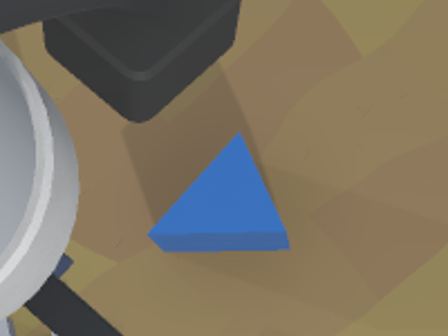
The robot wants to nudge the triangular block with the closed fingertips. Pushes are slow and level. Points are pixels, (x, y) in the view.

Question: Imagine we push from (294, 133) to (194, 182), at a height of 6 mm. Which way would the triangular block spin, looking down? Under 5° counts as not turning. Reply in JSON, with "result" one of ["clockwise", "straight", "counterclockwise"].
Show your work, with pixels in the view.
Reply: In the view, it goes mostly left.
The center of mass is at (229, 210). Projected to the push's height, it's at (233, 217).
The push's line passes above the center of mass.
Pushing left, above the center of mass, turns it counterclockwise.
Answer: {"result": "counterclockwise"}
